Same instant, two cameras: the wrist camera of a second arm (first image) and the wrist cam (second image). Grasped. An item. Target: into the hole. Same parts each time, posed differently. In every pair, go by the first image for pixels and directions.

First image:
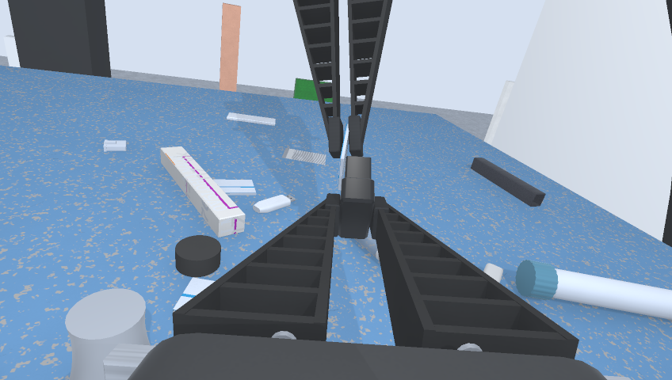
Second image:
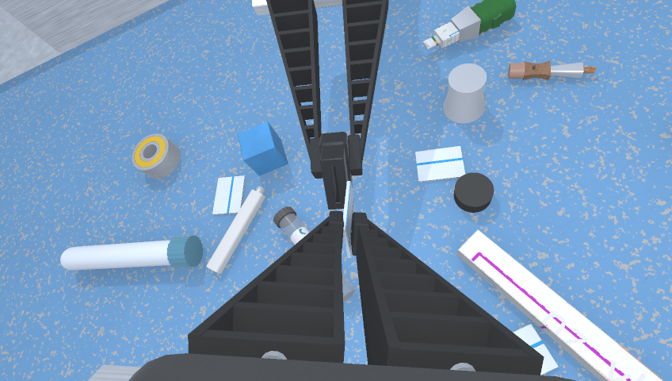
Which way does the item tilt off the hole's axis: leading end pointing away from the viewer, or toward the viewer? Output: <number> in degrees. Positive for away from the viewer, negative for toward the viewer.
-10

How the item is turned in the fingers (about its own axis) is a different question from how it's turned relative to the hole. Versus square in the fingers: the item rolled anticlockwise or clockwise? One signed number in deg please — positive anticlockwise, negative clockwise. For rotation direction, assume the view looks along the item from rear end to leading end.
11

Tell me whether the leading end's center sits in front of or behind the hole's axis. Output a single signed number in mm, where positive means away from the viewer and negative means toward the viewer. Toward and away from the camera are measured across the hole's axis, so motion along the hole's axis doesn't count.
4.5

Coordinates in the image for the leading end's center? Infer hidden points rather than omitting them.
(340, 175)

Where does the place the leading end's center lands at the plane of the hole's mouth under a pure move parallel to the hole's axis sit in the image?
(340, 181)

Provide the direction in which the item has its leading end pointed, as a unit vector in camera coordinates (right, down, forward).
[-0.13, 0.70, -0.70]

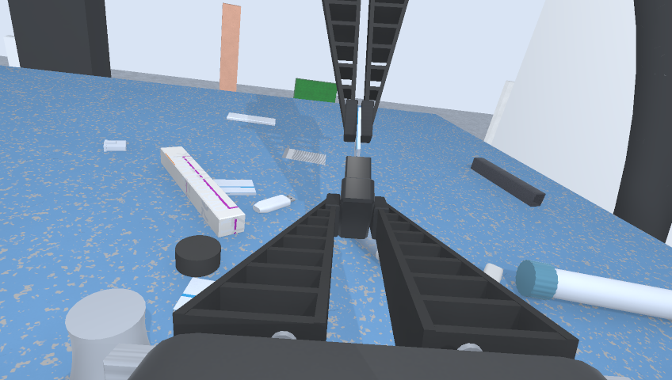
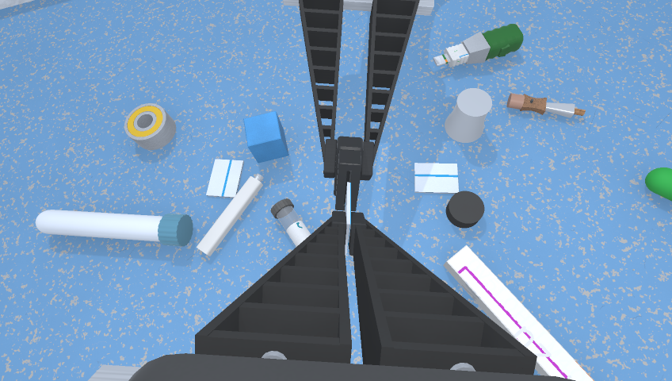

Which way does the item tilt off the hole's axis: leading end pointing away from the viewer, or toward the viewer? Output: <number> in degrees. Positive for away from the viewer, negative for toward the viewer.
0

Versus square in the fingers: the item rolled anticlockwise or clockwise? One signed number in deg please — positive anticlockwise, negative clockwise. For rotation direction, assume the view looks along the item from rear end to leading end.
0

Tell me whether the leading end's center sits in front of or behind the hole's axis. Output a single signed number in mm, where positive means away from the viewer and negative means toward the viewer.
0.0

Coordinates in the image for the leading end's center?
(356, 163)

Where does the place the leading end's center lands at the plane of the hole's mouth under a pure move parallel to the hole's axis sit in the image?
(356, 177)

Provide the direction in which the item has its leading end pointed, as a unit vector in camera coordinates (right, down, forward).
[-0.06, 0.82, -0.58]

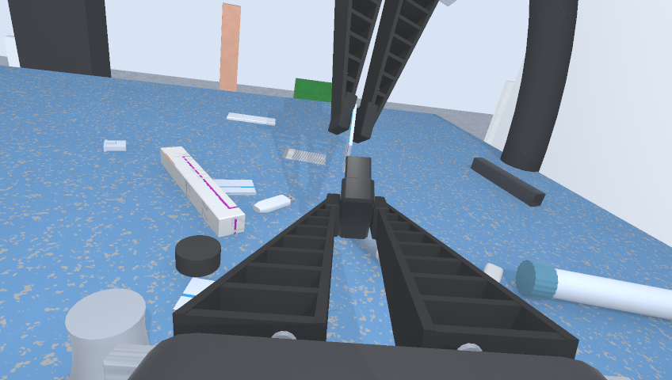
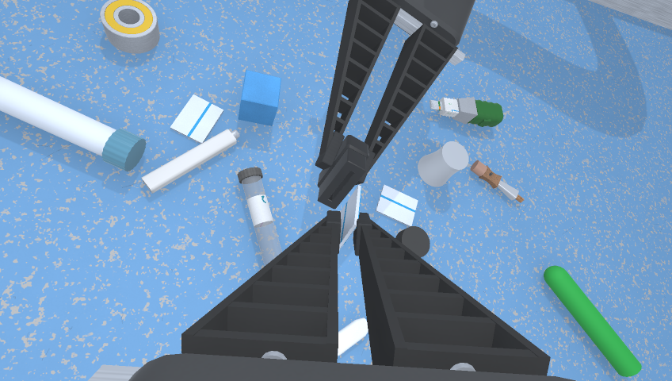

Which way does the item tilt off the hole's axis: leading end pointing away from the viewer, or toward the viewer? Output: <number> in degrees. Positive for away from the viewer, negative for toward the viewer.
0

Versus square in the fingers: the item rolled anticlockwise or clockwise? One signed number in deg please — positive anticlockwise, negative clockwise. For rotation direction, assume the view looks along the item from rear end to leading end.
-23

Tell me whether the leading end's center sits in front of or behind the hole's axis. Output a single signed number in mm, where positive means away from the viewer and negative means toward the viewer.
-1.7

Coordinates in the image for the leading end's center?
(346, 159)

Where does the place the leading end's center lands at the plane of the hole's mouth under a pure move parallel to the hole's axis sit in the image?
(346, 174)

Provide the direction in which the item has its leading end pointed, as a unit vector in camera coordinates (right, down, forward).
[-0.12, 0.81, -0.57]

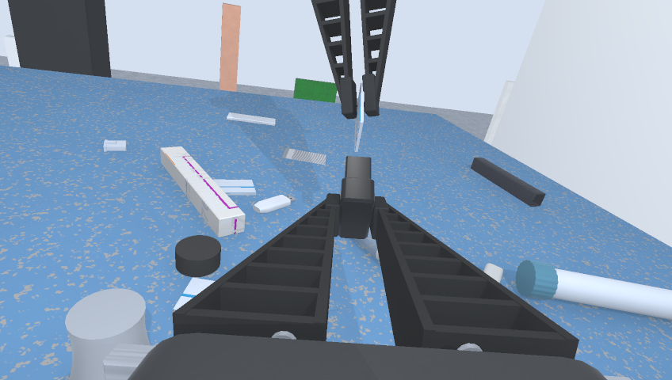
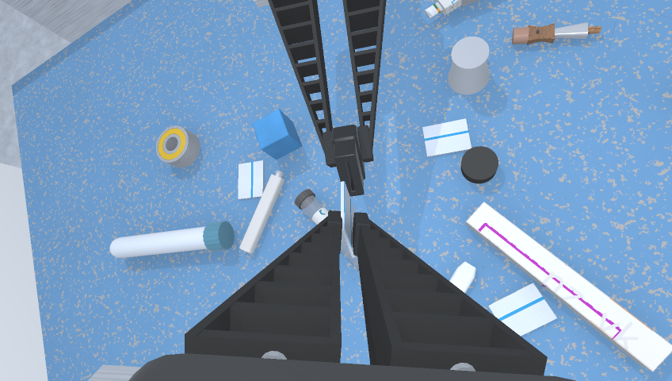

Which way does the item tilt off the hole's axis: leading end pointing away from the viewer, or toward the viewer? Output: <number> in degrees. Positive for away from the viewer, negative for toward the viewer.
0

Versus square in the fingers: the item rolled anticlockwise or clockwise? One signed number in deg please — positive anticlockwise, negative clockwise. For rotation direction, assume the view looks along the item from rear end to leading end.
18

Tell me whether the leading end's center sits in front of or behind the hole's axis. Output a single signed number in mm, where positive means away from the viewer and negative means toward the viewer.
-6.9

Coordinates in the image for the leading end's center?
(358, 137)

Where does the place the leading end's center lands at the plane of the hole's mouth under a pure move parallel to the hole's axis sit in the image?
(357, 169)

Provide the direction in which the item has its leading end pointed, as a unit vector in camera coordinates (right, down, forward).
[-0.06, 0.82, -0.58]

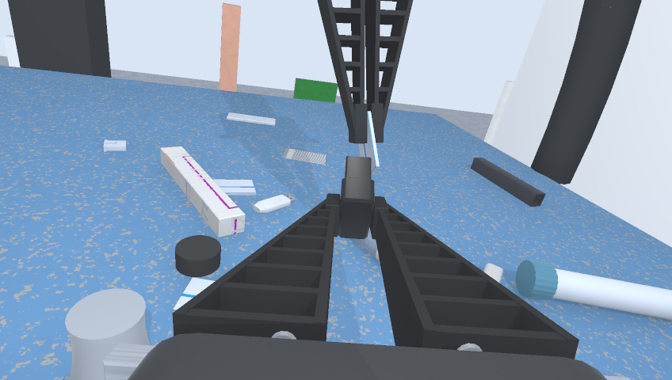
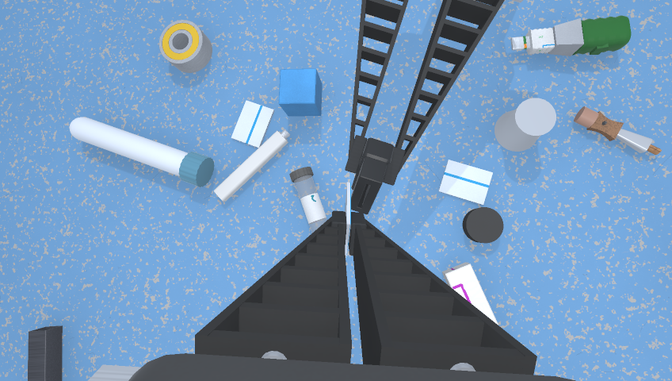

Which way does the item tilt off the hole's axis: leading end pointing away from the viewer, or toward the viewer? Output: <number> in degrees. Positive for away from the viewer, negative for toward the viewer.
19

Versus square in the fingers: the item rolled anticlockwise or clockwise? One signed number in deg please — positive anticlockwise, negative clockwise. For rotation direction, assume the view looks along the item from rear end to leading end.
0

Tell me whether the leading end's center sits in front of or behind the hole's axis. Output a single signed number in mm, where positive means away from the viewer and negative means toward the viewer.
2.3

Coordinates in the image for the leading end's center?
(371, 174)

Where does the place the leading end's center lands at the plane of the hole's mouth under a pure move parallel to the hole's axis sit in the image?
(371, 179)

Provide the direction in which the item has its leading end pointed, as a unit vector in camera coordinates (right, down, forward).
[0.11, 0.95, -0.28]

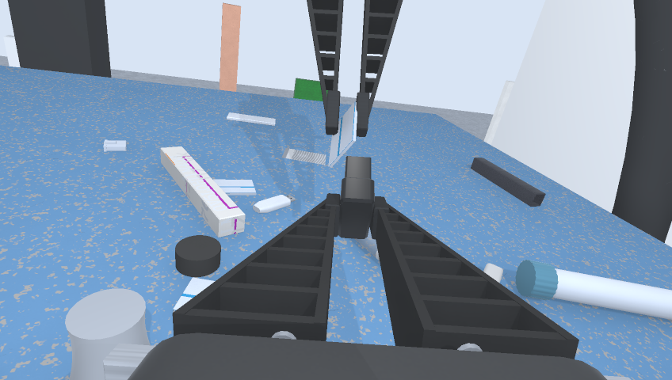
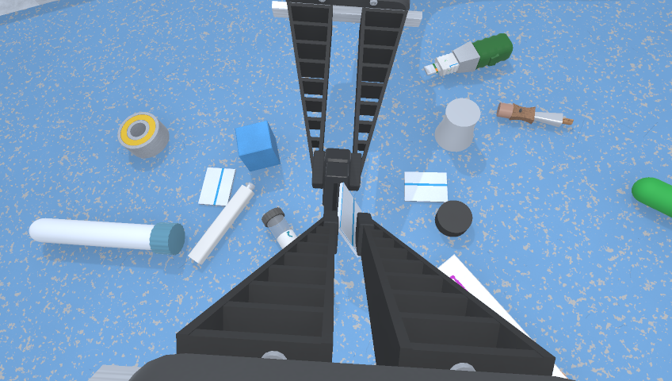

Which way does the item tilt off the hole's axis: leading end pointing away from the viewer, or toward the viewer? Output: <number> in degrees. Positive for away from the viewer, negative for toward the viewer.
-5

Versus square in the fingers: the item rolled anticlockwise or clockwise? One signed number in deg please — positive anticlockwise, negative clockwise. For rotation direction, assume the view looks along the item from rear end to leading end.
29

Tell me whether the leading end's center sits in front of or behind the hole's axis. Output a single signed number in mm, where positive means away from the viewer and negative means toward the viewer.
-9.4

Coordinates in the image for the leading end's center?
(341, 154)

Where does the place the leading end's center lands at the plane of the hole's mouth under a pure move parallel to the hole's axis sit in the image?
(340, 165)

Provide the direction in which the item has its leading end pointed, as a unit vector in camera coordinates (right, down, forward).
[-0.07, 0.76, -0.65]
